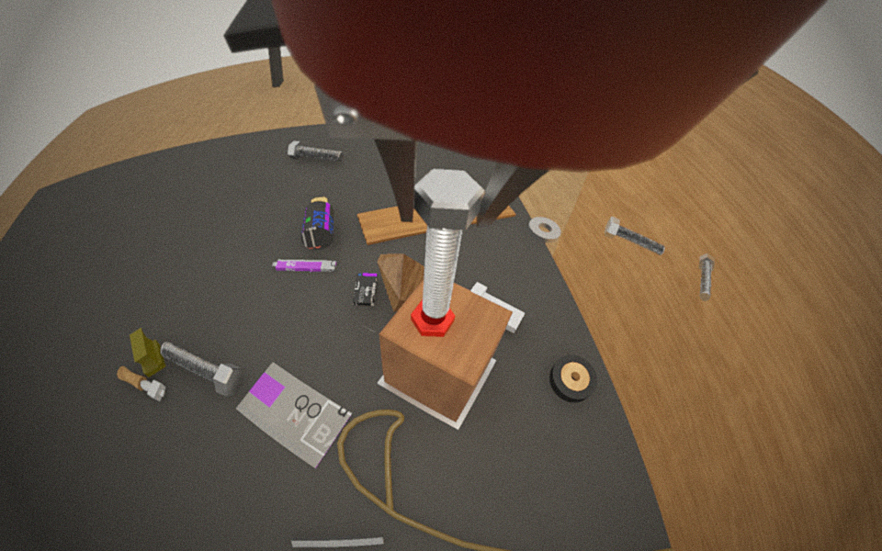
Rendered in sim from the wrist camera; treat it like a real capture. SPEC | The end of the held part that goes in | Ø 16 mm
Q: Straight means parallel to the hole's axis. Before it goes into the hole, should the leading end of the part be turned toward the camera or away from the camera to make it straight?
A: toward

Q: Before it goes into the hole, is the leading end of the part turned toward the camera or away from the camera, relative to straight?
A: away

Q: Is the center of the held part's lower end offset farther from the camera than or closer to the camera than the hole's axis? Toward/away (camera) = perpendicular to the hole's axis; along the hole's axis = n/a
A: Closer

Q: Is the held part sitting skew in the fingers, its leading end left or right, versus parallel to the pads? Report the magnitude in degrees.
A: 1° right
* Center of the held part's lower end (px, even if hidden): (435, 307)
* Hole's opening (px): (433, 314)
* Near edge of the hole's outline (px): (431, 325)
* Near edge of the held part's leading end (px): (434, 317)
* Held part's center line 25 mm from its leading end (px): (438, 282)
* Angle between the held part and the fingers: 25°
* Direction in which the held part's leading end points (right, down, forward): [-0.07, 0.61, 0.79]
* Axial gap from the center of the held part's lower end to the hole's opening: 1.42 cm
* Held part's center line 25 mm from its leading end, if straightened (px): (439, 280)
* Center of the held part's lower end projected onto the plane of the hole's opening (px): (433, 320)
